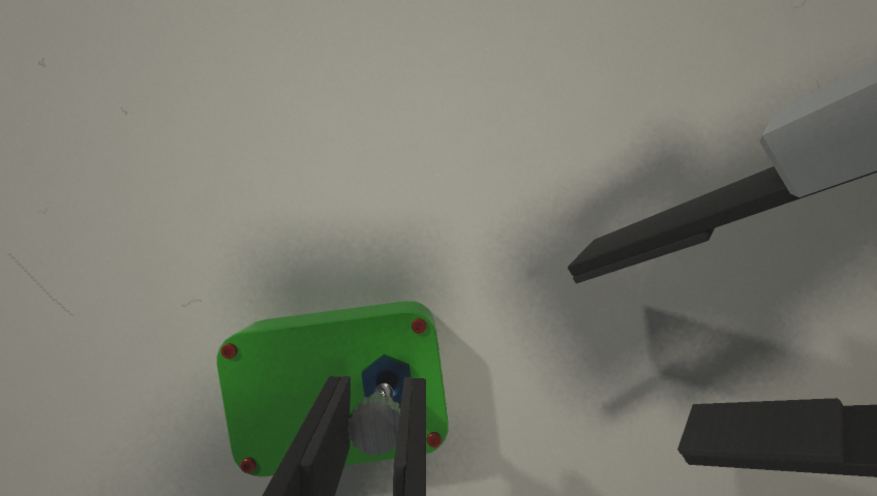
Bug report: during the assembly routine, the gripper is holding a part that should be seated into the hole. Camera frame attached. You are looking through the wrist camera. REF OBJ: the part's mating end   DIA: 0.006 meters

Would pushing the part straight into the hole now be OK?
Yes. It's lined up and straight, so push it straight in.

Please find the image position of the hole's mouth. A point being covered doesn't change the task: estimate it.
[386, 383]

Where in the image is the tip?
[384, 392]

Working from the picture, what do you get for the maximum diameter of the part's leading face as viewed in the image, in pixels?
19

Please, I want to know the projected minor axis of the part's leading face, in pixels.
18

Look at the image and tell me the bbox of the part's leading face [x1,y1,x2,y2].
[374, 383, 393, 401]

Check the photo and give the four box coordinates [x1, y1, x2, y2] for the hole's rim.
[375, 372, 398, 394]

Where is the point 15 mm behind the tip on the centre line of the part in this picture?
[378, 414]

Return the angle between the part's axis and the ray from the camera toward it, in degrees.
23

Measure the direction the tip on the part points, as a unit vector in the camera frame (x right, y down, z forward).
[-0.02, -0.07, 1.00]

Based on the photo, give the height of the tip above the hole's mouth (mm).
7.2

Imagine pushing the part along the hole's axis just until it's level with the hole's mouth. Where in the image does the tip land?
[386, 383]
